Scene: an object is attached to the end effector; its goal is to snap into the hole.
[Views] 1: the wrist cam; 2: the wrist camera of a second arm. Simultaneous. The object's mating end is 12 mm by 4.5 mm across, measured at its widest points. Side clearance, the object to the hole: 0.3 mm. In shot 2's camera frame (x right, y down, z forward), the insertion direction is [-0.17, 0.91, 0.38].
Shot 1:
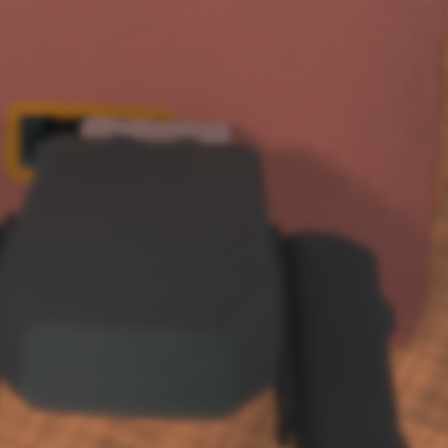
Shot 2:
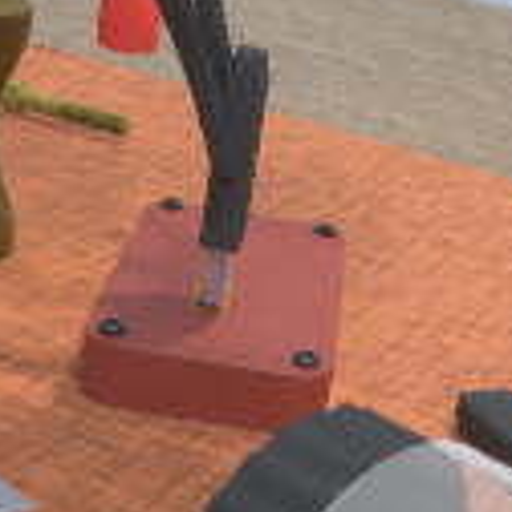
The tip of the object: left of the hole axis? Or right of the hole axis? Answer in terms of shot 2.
right
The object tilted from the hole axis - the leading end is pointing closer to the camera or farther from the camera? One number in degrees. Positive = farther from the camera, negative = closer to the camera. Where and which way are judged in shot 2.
-1
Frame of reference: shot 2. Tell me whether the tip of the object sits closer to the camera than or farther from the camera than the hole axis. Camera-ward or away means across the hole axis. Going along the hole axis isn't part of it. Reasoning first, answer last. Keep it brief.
Shot 2: leading end at [214, 294], hole at [211, 296]
Shot 1: leading end at [155, 146], hole at [91, 145]
Let g be the gap along the axis, d the offset away from shot 2's camera, and s the offset to the right in shot 2
s ≈ 0.6 mm
In shot 2 it looks 0.4 mm out along the axis: 0.92 g + 0.39 d = 0.4
In shot 1 it looks 5.3 mm across the axis (right is positive): -0.98 d - 0.19 s = 5.3
Solving: g = 2.8 mm, d = -5.5 mm
So: closer
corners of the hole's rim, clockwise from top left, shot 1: [18, 112], [167, 120], [164, 176], [17, 169]
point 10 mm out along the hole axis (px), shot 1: [86, 178]
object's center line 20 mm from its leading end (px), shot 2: [228, 199]
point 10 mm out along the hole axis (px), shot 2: [217, 250]
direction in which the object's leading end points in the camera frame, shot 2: [-0.18, 0.92, 0.36]
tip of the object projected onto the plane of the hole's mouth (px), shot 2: [212, 307]
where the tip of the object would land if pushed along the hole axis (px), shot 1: [156, 137]
